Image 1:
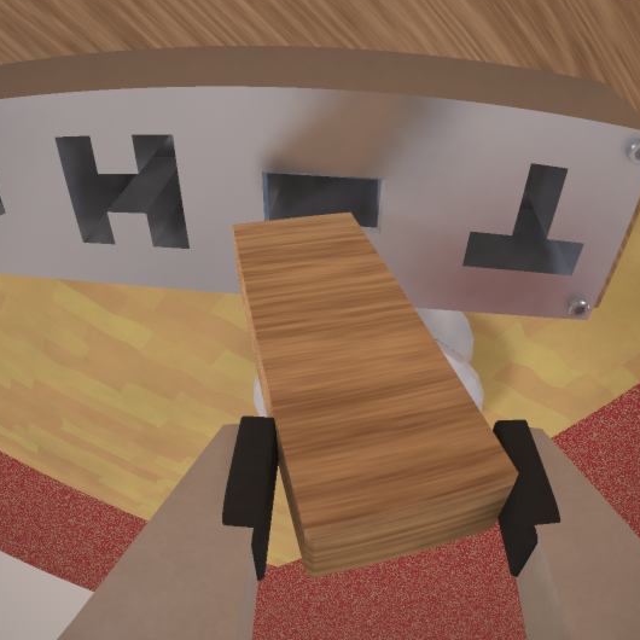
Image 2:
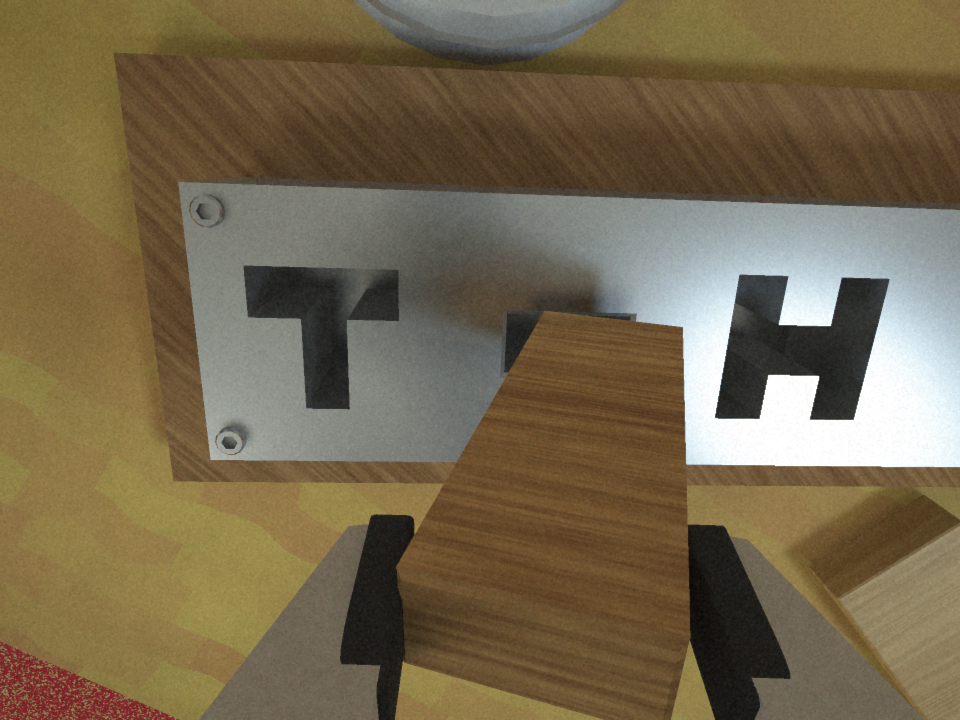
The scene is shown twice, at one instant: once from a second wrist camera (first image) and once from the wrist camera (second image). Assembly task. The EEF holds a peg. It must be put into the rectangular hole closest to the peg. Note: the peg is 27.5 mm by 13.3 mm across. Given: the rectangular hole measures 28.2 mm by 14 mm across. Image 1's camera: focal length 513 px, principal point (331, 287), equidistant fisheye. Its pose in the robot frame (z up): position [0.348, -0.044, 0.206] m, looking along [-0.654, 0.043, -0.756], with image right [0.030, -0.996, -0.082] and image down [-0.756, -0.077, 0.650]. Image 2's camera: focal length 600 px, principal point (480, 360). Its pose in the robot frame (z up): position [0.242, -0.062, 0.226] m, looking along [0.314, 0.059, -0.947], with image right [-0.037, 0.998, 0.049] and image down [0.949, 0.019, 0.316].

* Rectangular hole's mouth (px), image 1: (322, 202)
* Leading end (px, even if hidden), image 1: (292, 241)
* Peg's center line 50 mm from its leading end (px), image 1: (353, 390)
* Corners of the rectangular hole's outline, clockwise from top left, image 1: (266, 174), (381, 182), (376, 229), (268, 222)
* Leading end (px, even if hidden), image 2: (608, 347)
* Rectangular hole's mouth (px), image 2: (567, 346)
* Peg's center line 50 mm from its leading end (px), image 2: (571, 489)
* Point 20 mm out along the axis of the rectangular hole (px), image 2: (586, 376)
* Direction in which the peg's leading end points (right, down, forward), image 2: [0.29, -0.40, 0.87]
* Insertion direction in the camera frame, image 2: [-0.05, -0.32, 0.95]
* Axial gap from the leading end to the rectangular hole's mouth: 12.4 mm
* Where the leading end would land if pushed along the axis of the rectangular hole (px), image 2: (594, 331)
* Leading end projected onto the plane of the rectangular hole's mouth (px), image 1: (299, 213)
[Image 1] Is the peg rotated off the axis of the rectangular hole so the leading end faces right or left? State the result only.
Left
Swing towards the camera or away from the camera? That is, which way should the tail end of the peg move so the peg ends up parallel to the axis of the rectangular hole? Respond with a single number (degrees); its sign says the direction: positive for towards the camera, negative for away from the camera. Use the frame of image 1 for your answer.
-11
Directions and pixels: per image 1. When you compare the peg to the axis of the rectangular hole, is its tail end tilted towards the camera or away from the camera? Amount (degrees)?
Towards, 11 deg
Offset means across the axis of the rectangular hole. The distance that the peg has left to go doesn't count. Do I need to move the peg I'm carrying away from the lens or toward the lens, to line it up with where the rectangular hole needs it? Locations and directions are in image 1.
I need to move it toward the lens.
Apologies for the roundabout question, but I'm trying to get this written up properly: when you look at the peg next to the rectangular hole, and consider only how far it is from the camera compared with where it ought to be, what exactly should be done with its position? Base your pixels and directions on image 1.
Move it closer to the camera
